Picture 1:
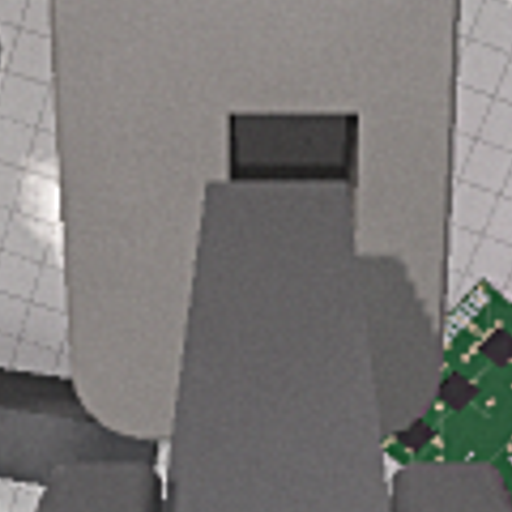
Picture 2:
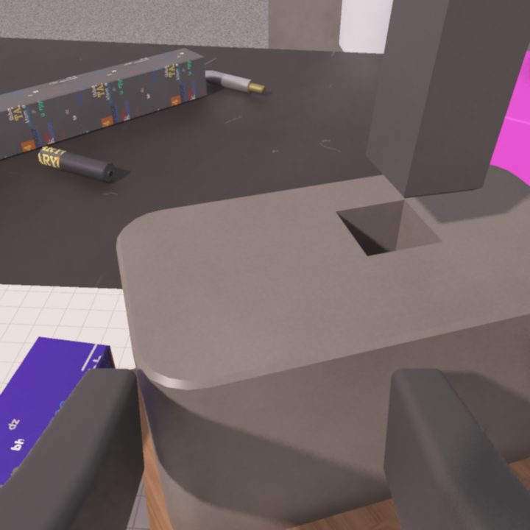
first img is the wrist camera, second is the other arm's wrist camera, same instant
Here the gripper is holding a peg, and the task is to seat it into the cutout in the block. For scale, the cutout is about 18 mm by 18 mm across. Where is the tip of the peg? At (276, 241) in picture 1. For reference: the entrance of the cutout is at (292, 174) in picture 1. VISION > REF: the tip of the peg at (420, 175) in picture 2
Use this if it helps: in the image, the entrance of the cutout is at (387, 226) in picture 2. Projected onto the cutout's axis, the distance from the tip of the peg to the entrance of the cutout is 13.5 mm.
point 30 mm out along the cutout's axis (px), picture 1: (296, 254)
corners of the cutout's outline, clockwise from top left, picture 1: (227, 112), (358, 112), (356, 235), (228, 235)
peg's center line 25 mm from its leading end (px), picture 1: (276, 333)
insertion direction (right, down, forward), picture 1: [0.00, -0.36, 0.93]
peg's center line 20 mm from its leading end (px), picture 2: (443, 82)
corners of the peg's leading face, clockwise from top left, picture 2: (371, 161), (434, 155), (472, 190), (404, 198)
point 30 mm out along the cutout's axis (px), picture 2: (407, 99)
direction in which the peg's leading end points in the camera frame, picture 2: [-0.05, 0.79, 0.61]
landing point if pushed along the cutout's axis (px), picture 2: (410, 228)
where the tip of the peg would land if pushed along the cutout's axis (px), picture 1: (276, 207)
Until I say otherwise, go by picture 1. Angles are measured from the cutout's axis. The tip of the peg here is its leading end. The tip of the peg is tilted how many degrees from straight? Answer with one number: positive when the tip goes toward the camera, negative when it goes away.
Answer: +3°
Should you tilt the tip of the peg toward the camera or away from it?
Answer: away
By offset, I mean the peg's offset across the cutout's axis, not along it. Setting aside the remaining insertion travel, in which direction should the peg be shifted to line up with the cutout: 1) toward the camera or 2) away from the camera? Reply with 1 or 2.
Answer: 1
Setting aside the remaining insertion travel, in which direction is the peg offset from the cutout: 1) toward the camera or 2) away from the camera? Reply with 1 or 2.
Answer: 2
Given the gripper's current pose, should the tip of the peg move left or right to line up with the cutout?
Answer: right
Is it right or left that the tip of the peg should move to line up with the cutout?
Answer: right
